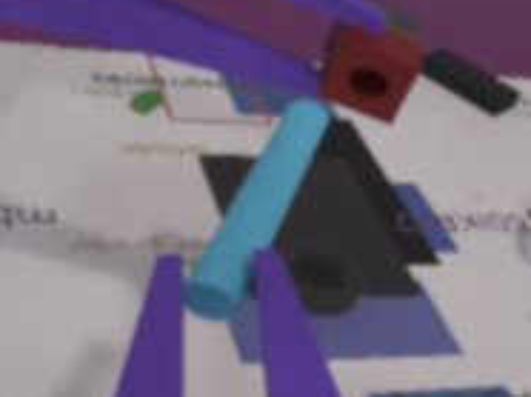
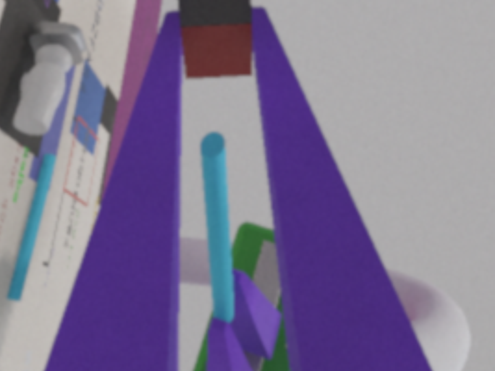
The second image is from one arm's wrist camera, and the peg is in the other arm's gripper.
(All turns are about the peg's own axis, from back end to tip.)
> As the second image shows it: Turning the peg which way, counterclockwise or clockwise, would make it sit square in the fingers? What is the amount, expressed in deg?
Clockwise, 13.2 degrees

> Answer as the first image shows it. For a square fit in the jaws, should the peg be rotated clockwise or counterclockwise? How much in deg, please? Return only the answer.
Counterclockwise, 13.2 degrees

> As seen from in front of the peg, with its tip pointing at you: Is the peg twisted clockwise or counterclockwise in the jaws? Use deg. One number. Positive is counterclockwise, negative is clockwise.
13.2

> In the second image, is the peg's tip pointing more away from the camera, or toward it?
Toward

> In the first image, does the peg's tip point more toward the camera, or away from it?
Away

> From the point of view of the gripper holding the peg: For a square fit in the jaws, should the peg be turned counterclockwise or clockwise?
Counterclockwise
